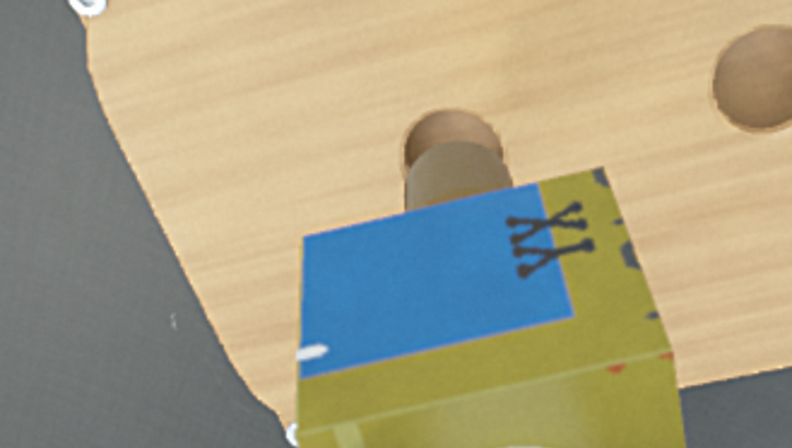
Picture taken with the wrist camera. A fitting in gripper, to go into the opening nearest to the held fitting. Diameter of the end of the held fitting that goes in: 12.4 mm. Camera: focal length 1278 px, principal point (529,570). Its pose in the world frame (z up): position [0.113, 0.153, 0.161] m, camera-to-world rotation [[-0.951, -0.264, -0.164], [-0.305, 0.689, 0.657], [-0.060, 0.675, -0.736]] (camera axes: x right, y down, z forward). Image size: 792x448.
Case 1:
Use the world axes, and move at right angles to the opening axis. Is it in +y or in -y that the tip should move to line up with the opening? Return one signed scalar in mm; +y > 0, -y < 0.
4.2
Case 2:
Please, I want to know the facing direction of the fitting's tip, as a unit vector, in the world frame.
[0.16, 0.07, -0.98]
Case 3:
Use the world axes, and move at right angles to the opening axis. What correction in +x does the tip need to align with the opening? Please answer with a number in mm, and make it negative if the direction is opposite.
1.1
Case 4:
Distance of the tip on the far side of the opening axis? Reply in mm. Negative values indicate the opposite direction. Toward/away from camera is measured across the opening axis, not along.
-4.1
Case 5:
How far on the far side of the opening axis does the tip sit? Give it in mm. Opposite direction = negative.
-4.1
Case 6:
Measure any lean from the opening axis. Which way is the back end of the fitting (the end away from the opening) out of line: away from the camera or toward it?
Toward it
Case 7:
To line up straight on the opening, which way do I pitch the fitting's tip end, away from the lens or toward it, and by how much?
Toward the lens, 3°
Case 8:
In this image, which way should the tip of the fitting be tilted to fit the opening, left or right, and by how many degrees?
Right, 10 degrees
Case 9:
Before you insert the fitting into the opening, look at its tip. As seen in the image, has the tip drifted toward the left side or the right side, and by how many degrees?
The left side, 10 degrees
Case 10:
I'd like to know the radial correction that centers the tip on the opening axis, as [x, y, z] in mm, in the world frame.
[1.1, 4.2, 0.0]
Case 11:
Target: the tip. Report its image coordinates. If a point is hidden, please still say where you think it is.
(458,191)
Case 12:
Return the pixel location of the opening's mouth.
(453,161)
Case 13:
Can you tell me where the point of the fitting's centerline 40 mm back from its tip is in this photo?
(492,388)
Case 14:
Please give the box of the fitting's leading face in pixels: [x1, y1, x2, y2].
[406, 141, 510, 239]
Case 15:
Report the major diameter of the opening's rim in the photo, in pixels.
103 px
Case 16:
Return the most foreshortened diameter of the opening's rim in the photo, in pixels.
94 px
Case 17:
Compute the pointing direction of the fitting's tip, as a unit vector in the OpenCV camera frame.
[-0.12, -0.66, 0.74]
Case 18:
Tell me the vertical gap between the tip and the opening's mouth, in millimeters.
15.5 mm
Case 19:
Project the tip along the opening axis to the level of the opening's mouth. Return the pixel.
(471,133)
